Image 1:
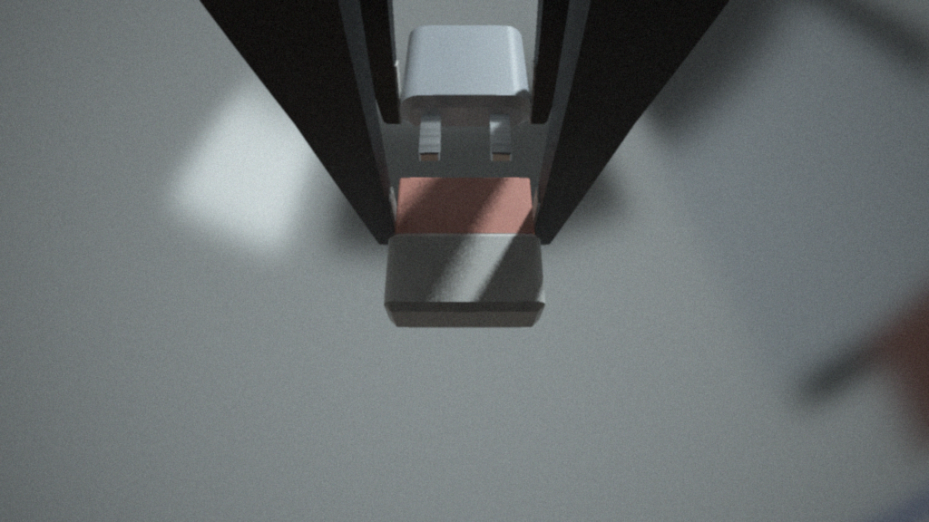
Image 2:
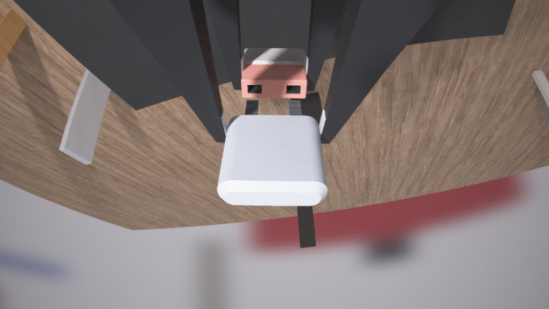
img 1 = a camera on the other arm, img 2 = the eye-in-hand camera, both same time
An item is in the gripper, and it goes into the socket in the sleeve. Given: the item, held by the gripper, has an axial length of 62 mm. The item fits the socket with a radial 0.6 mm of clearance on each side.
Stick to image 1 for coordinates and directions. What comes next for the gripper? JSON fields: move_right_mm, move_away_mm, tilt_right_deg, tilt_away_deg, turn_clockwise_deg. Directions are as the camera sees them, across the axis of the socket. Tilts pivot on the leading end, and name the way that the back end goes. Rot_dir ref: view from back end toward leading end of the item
{"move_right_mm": -0.3, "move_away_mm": -0.4, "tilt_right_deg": 0, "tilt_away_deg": 0, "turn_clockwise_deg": 0}
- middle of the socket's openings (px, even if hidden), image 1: (464, 189)
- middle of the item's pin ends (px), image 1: (465, 157)
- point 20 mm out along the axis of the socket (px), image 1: (464, 137)
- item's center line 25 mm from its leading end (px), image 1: (465, 100)
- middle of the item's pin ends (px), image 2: (273, 102)
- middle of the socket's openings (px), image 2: (274, 89)
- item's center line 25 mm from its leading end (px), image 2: (273, 134)
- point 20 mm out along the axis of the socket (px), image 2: (273, 110)
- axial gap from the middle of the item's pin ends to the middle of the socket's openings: 12.2 mm
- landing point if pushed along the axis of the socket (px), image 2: (273, 89)
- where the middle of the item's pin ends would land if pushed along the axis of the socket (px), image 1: (465, 190)
